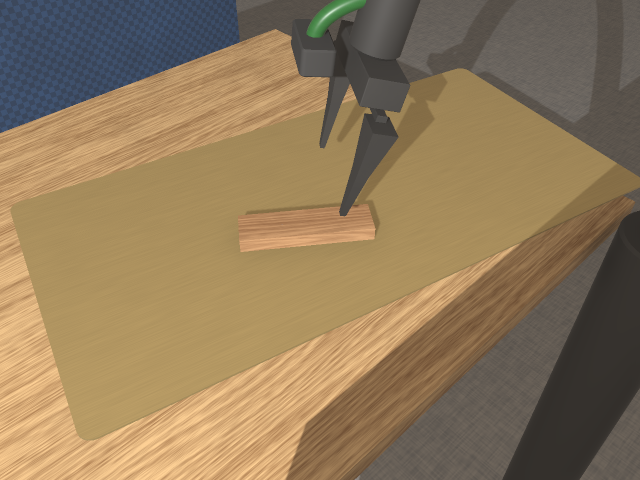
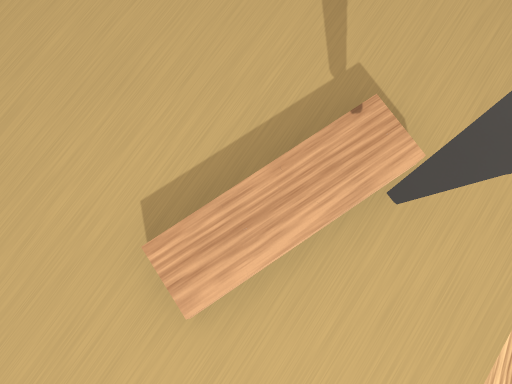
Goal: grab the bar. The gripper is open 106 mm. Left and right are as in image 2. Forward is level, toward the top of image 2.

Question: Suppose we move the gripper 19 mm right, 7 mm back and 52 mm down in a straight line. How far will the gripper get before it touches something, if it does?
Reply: About 45 mm
